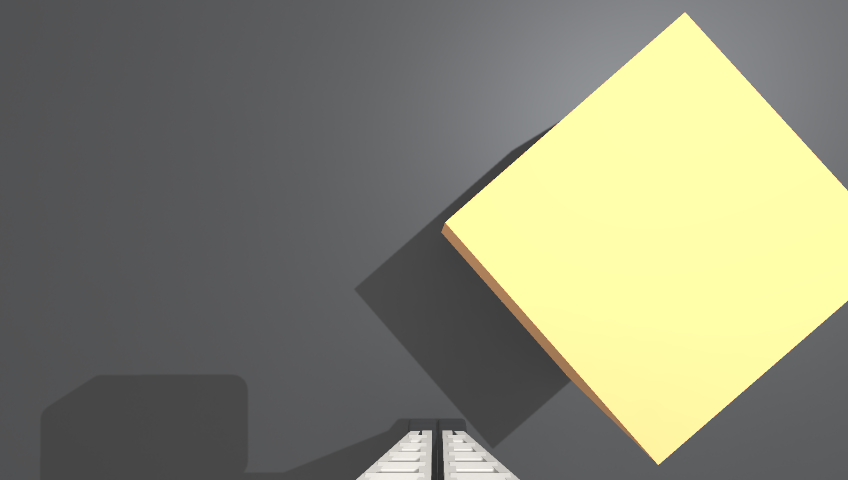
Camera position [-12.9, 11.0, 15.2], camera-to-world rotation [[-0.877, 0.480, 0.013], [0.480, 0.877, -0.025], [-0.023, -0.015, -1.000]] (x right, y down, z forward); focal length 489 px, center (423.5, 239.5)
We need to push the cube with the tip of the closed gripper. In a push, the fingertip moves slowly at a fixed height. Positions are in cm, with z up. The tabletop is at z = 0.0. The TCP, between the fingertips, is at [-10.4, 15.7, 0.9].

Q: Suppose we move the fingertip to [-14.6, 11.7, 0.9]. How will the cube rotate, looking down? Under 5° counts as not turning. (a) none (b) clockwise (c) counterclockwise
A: b

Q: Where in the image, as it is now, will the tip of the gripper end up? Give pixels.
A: [500, 241]

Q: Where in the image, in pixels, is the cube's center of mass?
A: [613, 239]

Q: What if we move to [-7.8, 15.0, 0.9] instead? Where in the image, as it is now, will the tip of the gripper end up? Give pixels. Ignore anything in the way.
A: [349, 452]

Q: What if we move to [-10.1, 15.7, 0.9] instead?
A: [428, 437]
